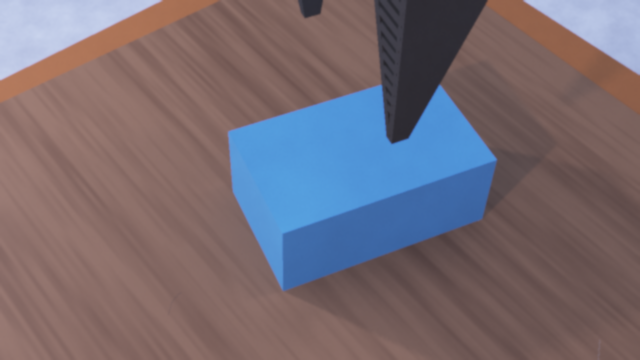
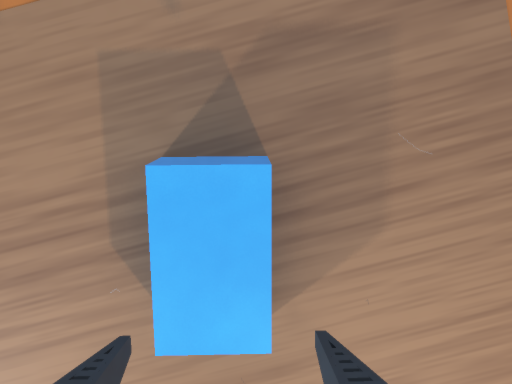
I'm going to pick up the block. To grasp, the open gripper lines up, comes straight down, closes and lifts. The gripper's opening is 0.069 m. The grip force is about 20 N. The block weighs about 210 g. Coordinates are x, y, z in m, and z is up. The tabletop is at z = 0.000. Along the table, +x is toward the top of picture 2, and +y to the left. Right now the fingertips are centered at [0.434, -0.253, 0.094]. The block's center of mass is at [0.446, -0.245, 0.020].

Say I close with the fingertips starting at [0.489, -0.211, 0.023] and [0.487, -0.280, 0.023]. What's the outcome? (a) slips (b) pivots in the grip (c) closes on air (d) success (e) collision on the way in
d
